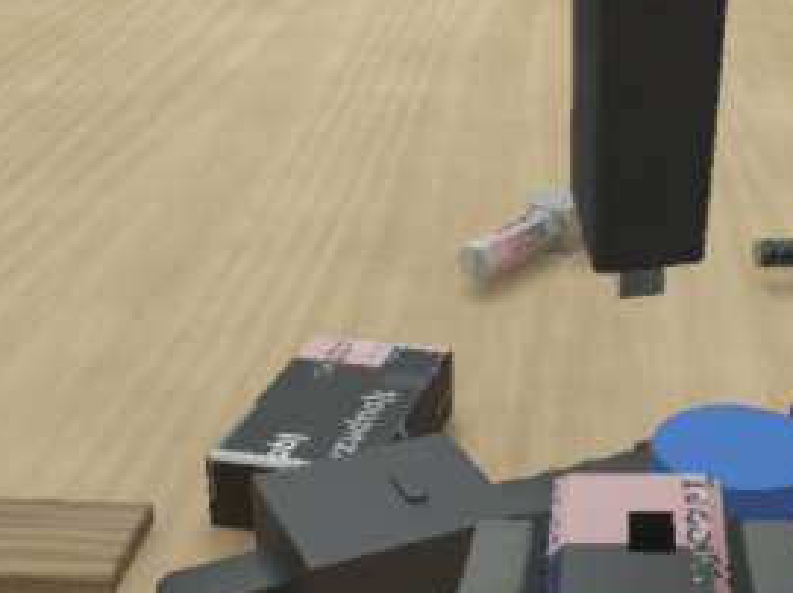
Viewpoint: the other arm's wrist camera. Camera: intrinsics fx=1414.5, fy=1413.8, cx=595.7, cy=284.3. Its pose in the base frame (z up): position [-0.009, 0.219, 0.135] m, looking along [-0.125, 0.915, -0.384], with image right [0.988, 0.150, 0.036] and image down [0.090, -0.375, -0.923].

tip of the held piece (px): (633, 272)
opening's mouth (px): (651, 531)
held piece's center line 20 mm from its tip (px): (640, 109)
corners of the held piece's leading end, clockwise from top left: (603, 249), (647, 244), (664, 296), (618, 301)
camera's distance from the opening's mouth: 15.5 cm
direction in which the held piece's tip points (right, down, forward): [-0.02, 0.73, 0.68]
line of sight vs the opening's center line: 58°
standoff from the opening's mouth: 30.2 mm
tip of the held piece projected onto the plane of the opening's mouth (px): (633, 531)
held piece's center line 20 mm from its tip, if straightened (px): (632, 76)

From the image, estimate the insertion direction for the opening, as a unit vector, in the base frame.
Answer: [0.05, 0.00, -1.00]

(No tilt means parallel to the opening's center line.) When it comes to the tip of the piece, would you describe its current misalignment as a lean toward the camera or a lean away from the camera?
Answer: Away

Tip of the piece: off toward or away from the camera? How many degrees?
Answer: Away, 20°

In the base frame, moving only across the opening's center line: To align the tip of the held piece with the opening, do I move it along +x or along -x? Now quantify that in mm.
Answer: 1.9 mm +x

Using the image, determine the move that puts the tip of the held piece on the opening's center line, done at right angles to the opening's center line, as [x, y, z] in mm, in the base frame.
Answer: [1.9, 0.3, 0.1]

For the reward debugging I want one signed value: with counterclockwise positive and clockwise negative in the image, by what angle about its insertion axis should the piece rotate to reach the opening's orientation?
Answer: -12°

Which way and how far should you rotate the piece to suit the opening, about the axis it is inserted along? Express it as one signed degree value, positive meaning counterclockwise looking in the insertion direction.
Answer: -12°

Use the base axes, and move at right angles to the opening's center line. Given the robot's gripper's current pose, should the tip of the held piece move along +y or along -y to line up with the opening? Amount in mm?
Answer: 0.3 mm +y

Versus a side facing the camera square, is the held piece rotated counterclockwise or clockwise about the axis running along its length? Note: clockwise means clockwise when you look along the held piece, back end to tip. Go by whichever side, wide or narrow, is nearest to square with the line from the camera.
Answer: counterclockwise
